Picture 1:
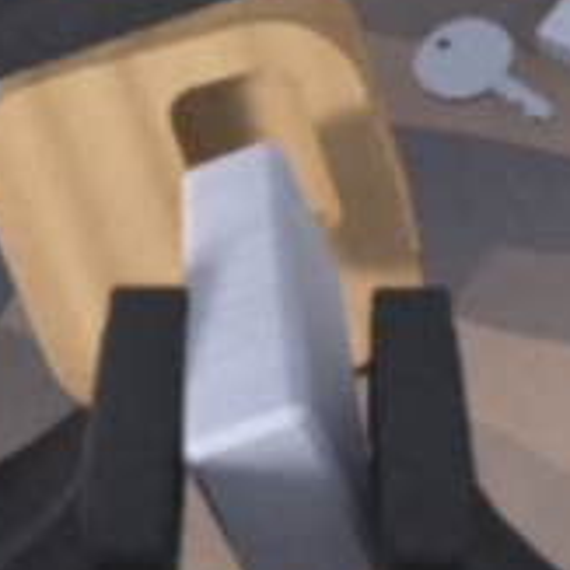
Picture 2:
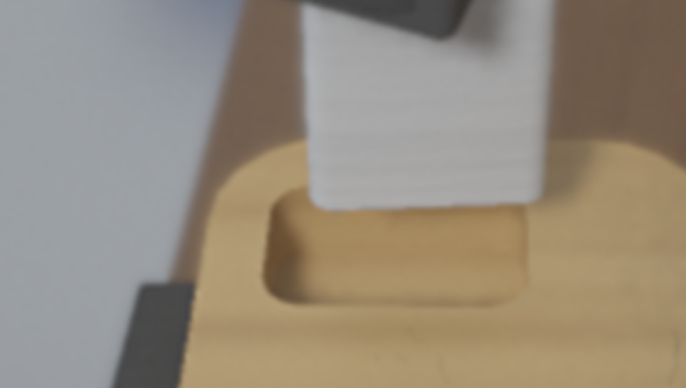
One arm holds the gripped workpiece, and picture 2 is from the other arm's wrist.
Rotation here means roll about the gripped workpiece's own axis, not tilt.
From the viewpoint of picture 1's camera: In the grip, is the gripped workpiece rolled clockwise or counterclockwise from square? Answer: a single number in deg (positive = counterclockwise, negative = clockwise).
22.2
